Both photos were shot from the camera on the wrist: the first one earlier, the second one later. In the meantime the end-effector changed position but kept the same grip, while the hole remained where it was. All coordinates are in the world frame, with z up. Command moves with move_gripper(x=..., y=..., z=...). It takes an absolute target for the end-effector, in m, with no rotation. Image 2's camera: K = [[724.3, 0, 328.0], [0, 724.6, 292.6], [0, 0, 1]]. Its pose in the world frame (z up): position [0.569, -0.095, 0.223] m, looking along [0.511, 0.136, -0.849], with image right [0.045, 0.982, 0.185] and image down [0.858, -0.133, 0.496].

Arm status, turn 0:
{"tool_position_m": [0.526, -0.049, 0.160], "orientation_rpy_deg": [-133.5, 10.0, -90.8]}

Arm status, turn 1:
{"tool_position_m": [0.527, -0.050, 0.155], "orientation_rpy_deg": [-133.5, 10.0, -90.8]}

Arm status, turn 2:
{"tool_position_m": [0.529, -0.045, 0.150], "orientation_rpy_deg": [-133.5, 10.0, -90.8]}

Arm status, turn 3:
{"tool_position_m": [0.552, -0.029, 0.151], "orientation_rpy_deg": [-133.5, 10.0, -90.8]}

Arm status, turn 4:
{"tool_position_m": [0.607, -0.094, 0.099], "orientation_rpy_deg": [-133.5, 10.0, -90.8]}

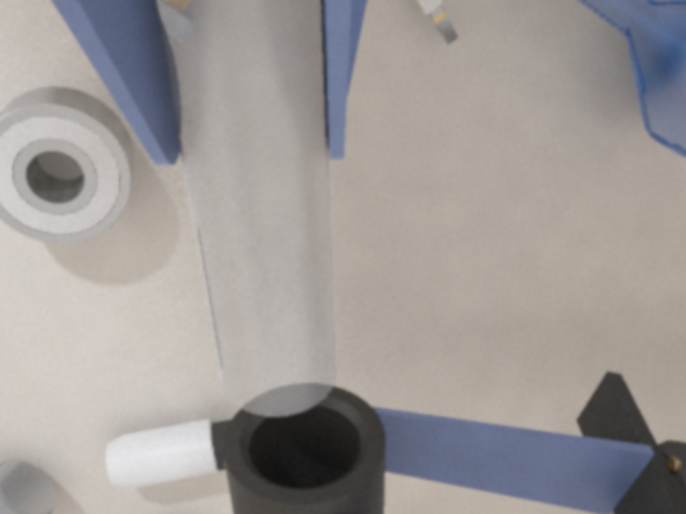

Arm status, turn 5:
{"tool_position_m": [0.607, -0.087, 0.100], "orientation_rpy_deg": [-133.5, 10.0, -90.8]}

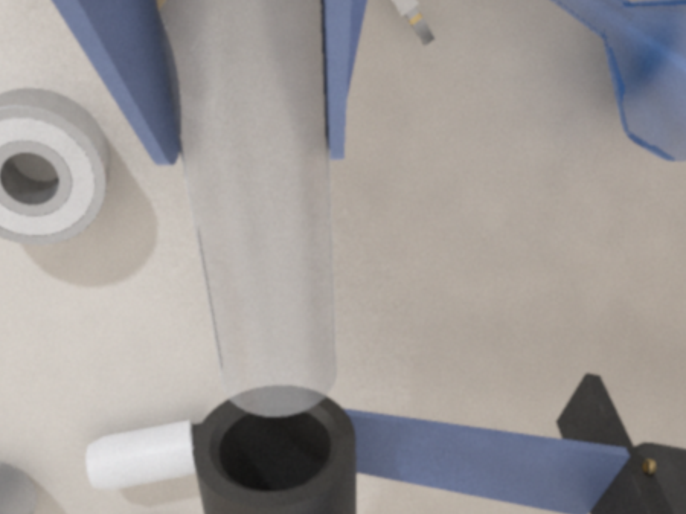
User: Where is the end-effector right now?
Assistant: [0.607, -0.087, 0.100]
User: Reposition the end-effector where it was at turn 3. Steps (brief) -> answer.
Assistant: Now at [0.607, -0.087, 0.100]
Move by [-0.055, 0.058, 0.051]
x: 0.607 - 0.055 = 0.552
y: -0.087 + 0.058 = -0.029
z: 0.100 + 0.051 = 0.151
=> move_gripper(x=0.552, y=-0.029, z=0.151)
